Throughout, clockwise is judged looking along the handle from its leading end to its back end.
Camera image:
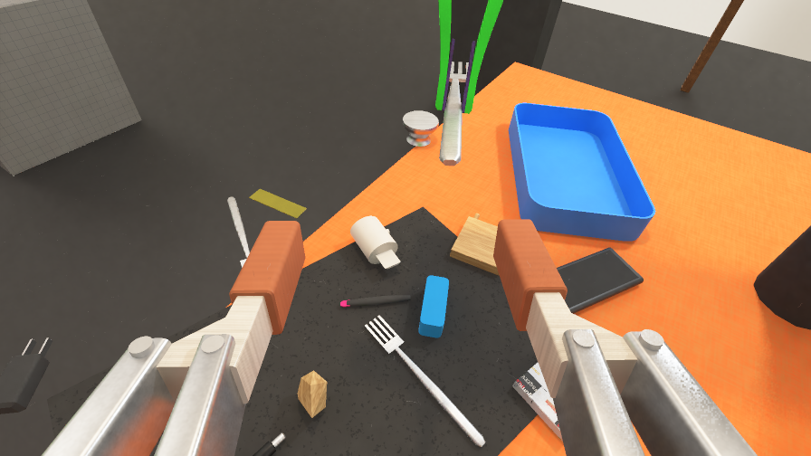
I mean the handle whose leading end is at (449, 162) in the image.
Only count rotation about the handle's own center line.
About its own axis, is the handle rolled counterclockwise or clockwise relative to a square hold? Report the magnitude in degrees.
5° counterclockwise
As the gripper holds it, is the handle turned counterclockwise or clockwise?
Counterclockwise
